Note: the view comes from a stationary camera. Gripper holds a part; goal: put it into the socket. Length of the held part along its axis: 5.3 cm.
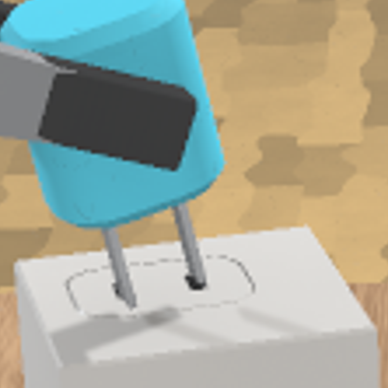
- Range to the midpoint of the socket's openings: 64.8 cm
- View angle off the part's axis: 63.9 degrees

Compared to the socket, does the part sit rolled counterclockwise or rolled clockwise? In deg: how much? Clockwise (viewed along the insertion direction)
Counterclockwise, 5.9 degrees
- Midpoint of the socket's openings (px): (159, 286)
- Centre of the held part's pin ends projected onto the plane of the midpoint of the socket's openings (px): (164, 307)

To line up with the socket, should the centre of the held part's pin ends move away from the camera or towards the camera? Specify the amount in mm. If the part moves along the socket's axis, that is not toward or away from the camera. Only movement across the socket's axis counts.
Away, 10.7 mm

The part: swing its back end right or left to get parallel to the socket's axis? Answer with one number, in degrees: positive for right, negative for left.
+10.0

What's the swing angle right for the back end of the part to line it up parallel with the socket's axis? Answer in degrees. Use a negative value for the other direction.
+10.0
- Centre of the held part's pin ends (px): (163, 289)

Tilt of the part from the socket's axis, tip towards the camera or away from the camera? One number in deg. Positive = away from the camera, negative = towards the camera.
+6.3

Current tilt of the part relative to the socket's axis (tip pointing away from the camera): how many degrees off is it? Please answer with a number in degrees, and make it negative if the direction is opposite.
+6.3
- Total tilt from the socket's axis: 11.9 degrees
